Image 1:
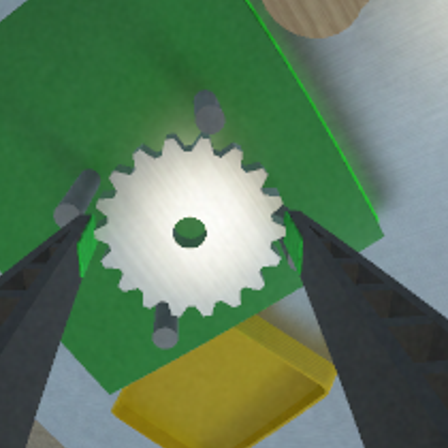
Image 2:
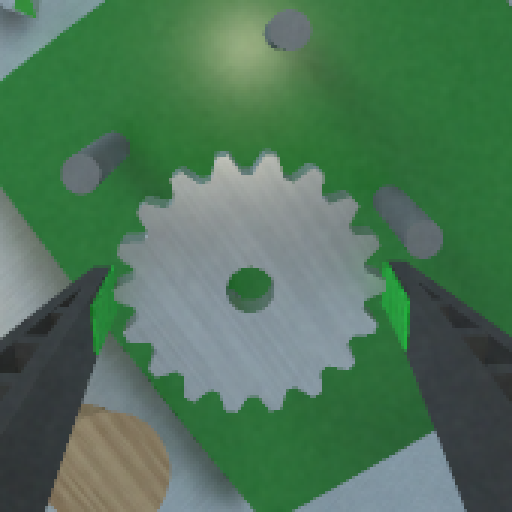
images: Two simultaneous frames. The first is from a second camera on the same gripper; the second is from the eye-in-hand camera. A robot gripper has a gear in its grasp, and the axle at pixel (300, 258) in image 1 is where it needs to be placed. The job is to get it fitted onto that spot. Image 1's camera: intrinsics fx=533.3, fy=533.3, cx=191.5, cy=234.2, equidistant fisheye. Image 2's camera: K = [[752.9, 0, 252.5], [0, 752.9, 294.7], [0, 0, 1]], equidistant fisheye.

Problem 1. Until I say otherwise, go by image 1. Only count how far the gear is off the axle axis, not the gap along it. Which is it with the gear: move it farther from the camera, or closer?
Move it farther from the camera, 31 mm.
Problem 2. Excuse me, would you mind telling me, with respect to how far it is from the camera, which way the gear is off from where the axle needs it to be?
Too near the camera
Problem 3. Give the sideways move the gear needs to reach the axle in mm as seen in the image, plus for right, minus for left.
+32 mm
